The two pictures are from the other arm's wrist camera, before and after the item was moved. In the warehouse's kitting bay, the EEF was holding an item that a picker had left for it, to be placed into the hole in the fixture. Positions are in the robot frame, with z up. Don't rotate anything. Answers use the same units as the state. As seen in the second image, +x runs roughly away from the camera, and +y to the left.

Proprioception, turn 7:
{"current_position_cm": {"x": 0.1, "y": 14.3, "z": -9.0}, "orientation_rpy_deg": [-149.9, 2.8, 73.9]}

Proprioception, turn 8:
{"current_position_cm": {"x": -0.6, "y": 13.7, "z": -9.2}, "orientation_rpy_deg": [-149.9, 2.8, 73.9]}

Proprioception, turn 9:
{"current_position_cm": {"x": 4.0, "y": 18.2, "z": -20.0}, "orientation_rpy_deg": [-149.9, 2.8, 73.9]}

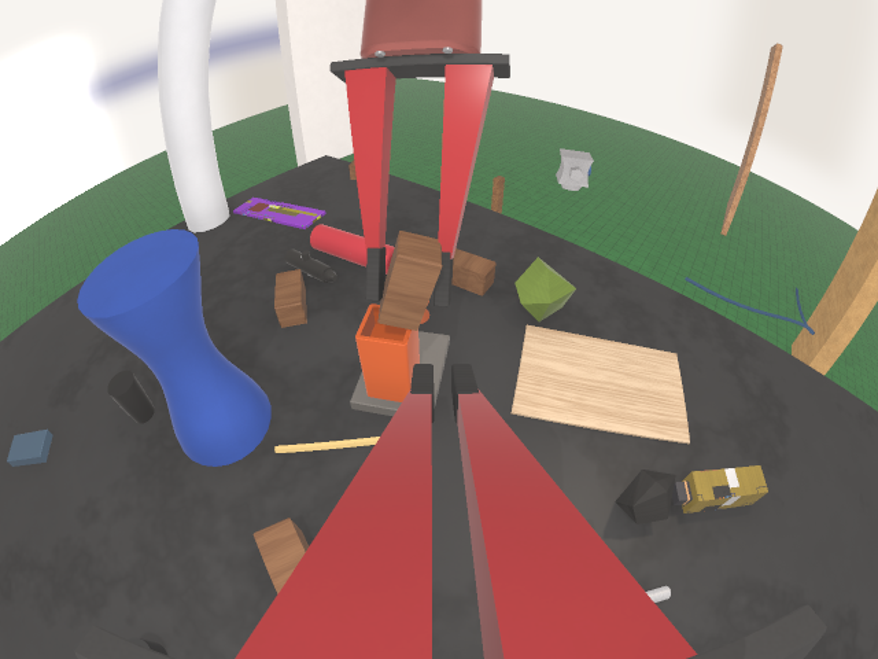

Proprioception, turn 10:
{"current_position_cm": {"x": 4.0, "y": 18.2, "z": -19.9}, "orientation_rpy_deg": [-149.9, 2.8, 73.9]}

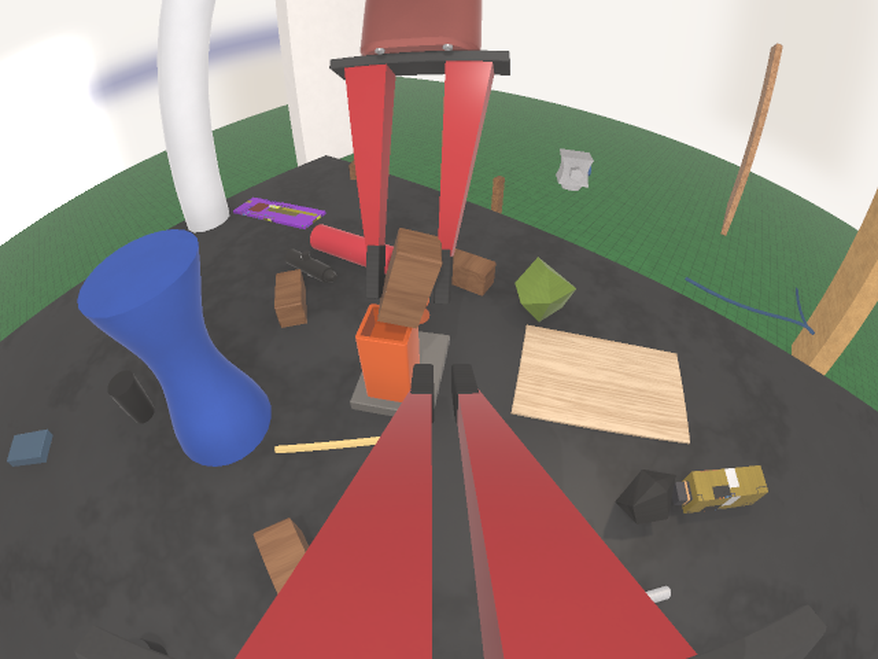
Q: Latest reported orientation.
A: [-149.9, 2.8, 73.9]
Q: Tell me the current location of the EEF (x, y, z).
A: {"x": 4.0, "y": 18.2, "z": -19.9}
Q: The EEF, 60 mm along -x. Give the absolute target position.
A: {"x": -2.0, "y": 18.2, "z": -19.9}
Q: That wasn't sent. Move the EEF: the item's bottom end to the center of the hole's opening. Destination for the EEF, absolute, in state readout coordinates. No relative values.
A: {"x": 3.7, "y": 18.8, "z": -20.4}
